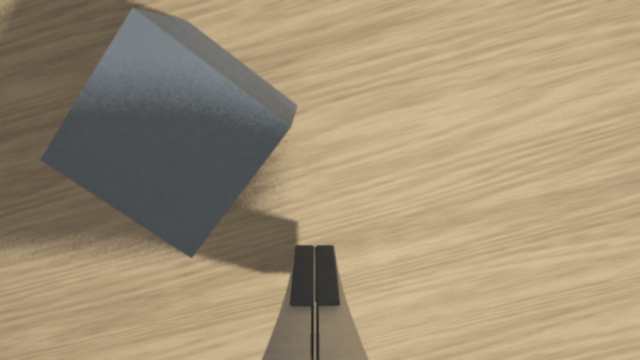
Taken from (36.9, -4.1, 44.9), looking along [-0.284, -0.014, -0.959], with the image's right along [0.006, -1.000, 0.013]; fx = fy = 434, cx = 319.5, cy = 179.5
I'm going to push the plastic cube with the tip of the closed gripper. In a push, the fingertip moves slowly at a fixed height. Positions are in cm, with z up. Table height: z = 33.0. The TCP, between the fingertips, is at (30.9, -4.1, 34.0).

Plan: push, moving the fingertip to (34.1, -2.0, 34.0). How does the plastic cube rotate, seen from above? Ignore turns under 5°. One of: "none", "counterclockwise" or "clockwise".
none

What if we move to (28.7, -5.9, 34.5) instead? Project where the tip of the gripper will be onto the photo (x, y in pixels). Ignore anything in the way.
(374, 353)

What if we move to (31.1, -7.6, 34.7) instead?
(446, 279)

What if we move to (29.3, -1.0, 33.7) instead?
(209, 315)
